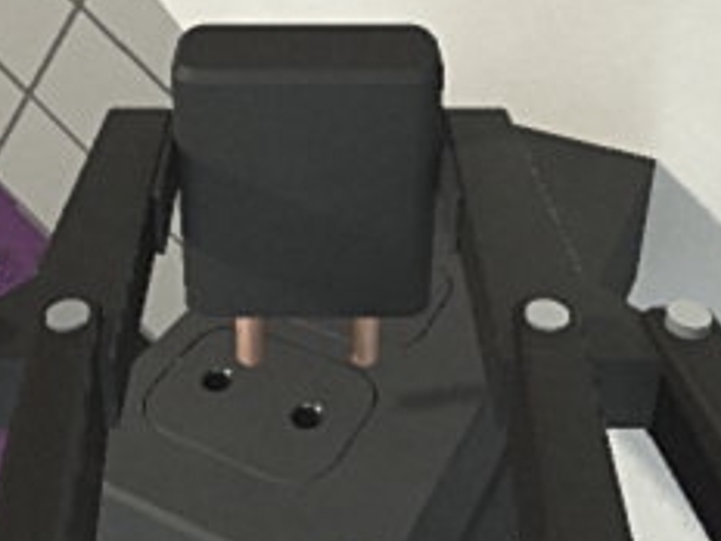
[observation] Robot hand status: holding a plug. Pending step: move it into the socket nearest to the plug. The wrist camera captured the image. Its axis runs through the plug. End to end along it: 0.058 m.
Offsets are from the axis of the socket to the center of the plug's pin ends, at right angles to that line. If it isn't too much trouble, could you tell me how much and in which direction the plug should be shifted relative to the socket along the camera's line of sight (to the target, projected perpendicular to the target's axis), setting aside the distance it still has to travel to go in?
7 mm away from the camera
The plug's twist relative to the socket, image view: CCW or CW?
CCW
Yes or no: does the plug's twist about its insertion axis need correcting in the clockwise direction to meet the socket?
Yes
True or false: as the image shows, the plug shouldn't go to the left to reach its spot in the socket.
False
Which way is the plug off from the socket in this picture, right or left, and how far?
Right, 8 mm
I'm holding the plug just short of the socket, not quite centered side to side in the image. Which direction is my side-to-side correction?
Leftward.
